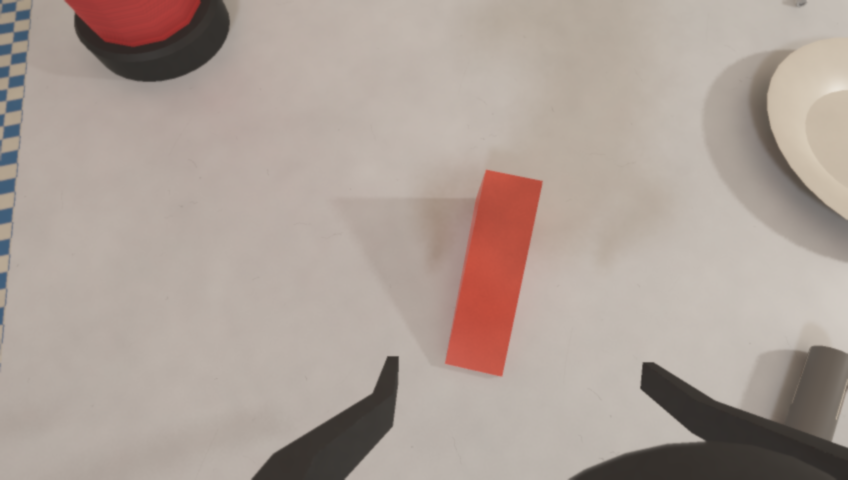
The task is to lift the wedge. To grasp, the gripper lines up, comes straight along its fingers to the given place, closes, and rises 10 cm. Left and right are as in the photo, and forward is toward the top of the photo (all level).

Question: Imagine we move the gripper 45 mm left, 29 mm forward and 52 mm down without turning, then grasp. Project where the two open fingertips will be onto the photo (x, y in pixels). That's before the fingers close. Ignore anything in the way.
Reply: (316, 310) and (486, 314)

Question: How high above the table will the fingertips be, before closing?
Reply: 8 mm

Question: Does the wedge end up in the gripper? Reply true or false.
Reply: false

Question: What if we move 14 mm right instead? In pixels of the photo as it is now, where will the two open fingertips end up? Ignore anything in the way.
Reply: (437, 370) and (678, 375)

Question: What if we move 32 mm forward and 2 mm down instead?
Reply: (400, 282) and (622, 287)

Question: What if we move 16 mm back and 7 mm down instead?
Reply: (398, 417) and (639, 423)

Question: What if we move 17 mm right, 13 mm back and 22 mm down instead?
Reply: (442, 405) and (658, 409)
